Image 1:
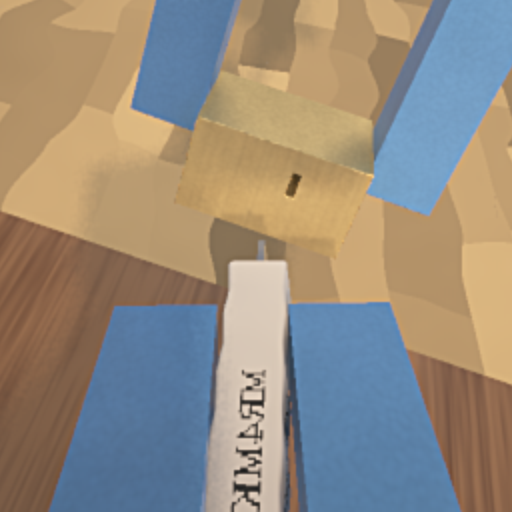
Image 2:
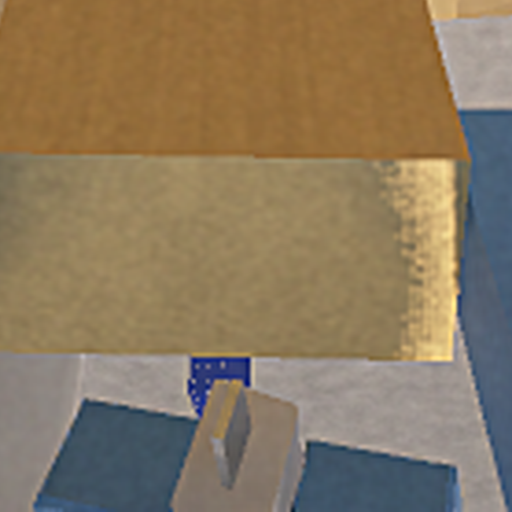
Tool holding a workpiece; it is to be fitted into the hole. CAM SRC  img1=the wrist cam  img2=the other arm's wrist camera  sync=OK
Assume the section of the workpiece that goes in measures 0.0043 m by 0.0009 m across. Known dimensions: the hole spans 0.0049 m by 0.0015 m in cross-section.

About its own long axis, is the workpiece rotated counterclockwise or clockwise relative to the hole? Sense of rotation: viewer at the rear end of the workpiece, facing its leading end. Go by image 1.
counterclockwise
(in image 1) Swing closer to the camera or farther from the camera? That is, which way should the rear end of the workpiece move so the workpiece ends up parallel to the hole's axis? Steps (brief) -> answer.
Leading end at [263, 250]
20 mm back along its center line: [253, 410]
If it were straight, that would be at [230, 399]
The difference has a component of 7.3 px farther from the camera
At about 5.99 px/mm, that's 7.3 / 5.99 = 1.2 mm
Its rear end leans asin(1.2 / 20) = 3° that way, so its leading end points closer to the camera
Answer: closer
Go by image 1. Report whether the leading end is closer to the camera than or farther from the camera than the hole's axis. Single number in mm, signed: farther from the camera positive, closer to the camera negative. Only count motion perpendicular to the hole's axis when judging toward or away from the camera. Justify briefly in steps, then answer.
Image 1: leading end at [263, 250], hole at [293, 186]
Image 2: leading end at [227, 408], hole at [265, 254]
Let g be the gap along the axis, d the offset away from image 1's camera, and s the offset to the right in image 1
s ≈ -2.5 mm
In image 1 it looks 9.2 mm out along the axis: 0.64 g + 0.77 d + 0.02 s = 9.2
In image 2 it looks 9.6 mm out along the axis: 0.63 g - 0.77 d + 0.07 s = 9.6
Solving: g = 15.0 mm, d = -0.4 mm
Answer: -0.4
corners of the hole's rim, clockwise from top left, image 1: [293, 173], [301, 176], [292, 198], [284, 195]
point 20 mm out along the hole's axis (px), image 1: [274, 287]
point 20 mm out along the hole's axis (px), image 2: [261, 455]
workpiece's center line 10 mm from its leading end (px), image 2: [244, 493]
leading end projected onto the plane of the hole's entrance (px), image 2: [228, 255]
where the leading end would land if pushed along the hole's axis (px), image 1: [278, 180]
